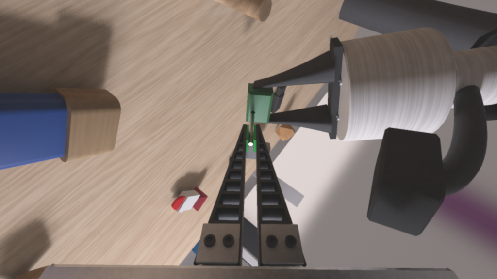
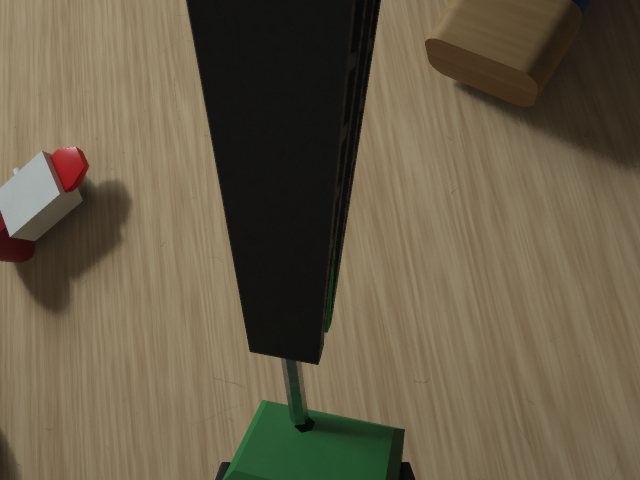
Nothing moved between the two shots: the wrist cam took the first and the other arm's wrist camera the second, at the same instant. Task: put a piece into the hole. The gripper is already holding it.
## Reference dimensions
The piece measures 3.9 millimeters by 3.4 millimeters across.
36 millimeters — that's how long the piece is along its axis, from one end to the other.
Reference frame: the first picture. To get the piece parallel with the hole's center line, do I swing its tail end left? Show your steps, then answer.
Tip at (252, 114)
30 mm back along its center line: (251, 138)
If it were straight, that would be at (252, 136)
The difference has a component of 1.2 px left
At about 1.25 px/mm, that's 1.2 / 1.25 = 1.0 mm
Its tail end leans asin(1.0 / 30) = 2° that way, so its tip points right
=> No
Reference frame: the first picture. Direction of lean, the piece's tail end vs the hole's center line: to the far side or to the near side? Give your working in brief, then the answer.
Tip at (252, 114)
30 mm back along its center line: (251, 138)
If it were straight, that would be at (252, 136)
The difference has a component of 1.9 px to the far side
At about 0.92 px/mm, that's 1.9 / 0.92 = 2.1 mm
Its tail end leans asin(2.1 / 30) = 4° that way, so its tip points to the near side
=> Far side
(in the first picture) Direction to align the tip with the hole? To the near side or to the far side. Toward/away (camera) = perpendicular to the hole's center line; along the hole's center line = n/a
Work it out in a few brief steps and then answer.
The first picture: tip at (252, 114), hole at (252, 112)
The second picture: tip at (299, 419), hole at (304, 424)
Let g be the gap along the axis, d the offset away from the first picture's camera, and s the offset to the right in the first picture
s ≈ -0.4 mm
In the first picture it looks 1.4 mm out along the axis: 0.59 g + 0.81 d = 1.4
In the second picture it looks -1.0 mm across the axis (right is positive): -0.96 d - 0.28 s = -1.0
Solving: g = 0.8 mm, d = 1.2 mm
=> Near side
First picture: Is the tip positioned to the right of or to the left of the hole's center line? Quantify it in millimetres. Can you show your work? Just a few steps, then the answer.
Tip at (252, 114), hole at (252, 112)
Gap along the axis ≈ 0.8 mm
Pushed straight in, it lands at (252, 113)
Its miss has a component of 0.5 px left
Scale that way ≈ 1.11 px/mm
Offset = 0.5 / 1.11 = 0.5 mm
=> Left, 0.5 mm
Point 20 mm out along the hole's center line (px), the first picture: (252, 127)
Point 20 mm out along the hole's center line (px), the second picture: (300, 352)
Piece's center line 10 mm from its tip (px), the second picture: (294, 383)
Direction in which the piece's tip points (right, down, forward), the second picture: [0.09, 0.90, 0.43]
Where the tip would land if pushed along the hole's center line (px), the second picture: (299, 421)
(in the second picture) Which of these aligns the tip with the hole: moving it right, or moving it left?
Right
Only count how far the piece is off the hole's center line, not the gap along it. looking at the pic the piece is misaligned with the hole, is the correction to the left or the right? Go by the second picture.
to the right
